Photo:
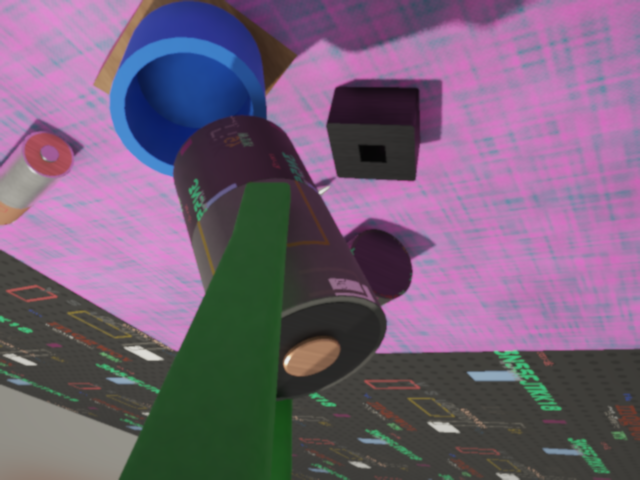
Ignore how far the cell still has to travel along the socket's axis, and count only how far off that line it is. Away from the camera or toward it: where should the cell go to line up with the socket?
Toward it

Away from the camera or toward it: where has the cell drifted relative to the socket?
Away from it

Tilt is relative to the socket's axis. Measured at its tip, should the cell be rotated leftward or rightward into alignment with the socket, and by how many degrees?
Rightward, 14.0°

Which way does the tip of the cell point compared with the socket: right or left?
Left

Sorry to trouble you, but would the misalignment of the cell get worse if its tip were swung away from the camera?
No

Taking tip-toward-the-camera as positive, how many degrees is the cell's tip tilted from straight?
5.3 degrees

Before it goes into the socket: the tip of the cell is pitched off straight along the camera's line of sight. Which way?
Toward the lens

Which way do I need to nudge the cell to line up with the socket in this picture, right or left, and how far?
Left, 12.7 mm

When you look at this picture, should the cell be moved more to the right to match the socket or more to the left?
left
